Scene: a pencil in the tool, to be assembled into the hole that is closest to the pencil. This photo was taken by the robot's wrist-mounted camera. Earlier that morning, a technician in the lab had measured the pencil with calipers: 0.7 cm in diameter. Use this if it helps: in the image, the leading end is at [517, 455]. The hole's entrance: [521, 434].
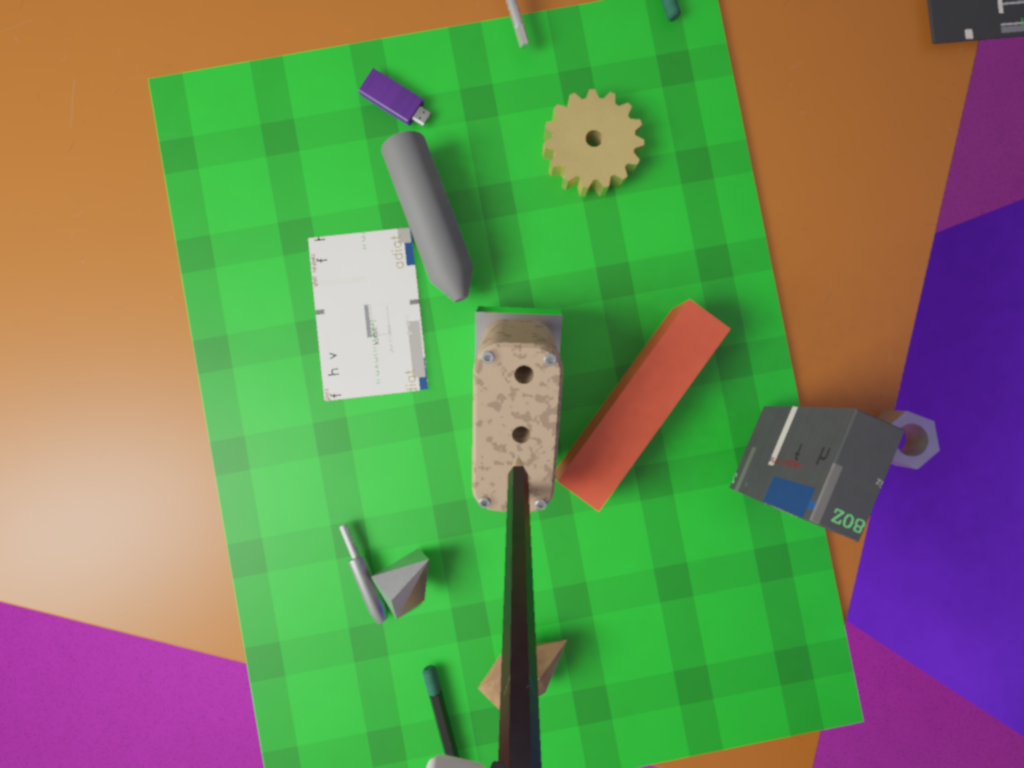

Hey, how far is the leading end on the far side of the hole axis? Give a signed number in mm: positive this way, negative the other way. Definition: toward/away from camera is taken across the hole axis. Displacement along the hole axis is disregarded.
-0.1

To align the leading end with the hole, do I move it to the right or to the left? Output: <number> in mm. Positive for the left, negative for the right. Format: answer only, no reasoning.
-1.4

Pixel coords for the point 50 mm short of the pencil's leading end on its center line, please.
[518, 541]

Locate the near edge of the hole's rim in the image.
[521, 426]

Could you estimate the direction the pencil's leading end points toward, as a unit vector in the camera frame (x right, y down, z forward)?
[0.00, -0.32, 0.95]

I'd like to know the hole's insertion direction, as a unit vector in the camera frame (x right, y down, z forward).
[0.00, -0.32, 0.95]

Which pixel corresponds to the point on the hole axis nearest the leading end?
[521, 455]

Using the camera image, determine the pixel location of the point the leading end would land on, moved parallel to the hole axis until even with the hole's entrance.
[517, 434]

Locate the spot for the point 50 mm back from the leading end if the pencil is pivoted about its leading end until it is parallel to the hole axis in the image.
[518, 541]
